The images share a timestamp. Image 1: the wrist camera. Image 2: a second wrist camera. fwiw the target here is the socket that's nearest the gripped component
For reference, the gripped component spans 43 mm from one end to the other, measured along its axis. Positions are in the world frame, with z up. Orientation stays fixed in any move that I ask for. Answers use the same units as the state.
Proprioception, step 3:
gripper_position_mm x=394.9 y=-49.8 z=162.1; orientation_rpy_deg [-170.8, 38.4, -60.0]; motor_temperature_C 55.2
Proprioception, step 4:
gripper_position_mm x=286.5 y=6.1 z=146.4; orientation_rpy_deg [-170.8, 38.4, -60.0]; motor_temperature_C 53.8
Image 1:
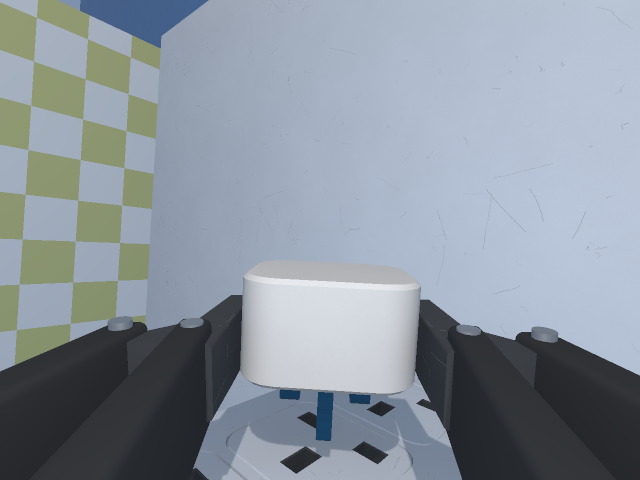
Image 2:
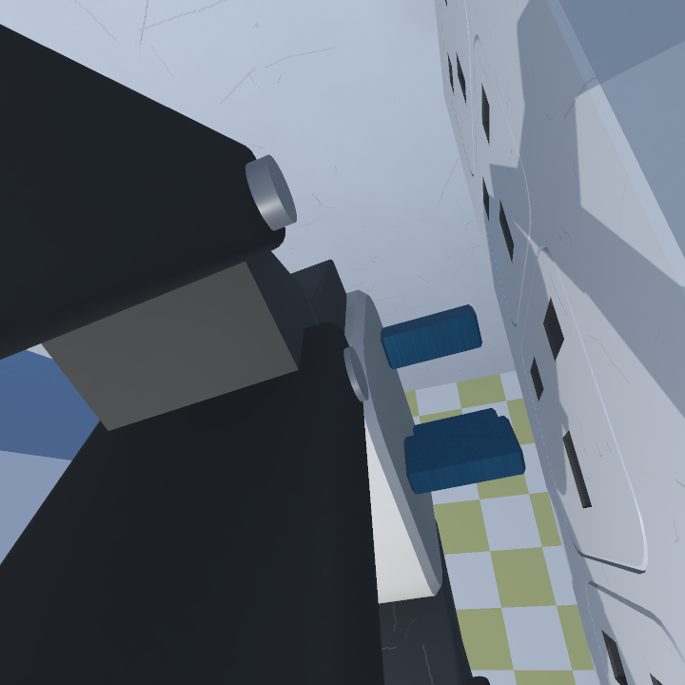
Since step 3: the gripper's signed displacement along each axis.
x=-108.4 y=55.9 z=-15.7
